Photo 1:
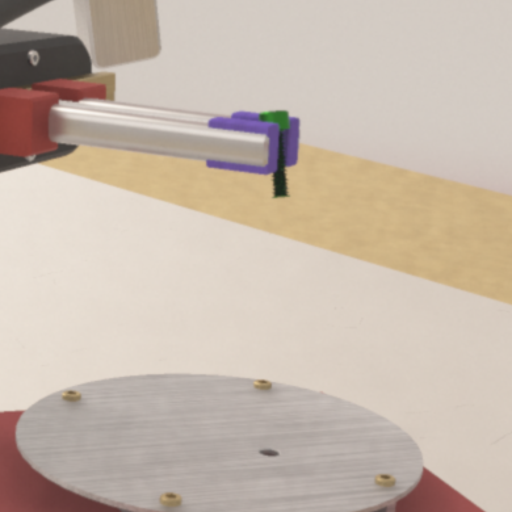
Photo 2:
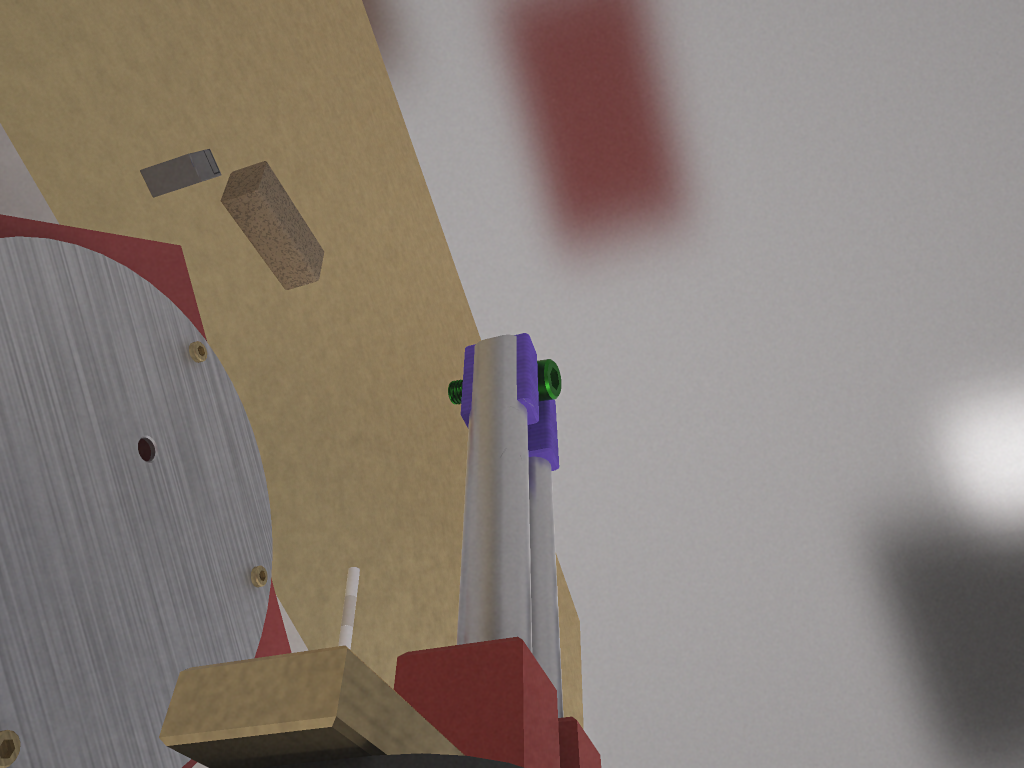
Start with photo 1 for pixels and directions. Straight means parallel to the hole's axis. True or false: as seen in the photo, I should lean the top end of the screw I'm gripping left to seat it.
False
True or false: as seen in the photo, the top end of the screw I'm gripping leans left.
True
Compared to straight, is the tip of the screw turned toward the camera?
Yes
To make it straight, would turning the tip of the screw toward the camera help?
No
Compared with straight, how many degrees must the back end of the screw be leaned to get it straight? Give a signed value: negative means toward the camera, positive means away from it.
-11°
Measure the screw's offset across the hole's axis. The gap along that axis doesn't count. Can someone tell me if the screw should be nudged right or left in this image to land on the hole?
It should be nudged right.
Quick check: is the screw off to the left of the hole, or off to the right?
It's off to the left.
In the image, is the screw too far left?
Yes
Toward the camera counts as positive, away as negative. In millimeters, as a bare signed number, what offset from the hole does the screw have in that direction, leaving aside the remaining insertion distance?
3.2
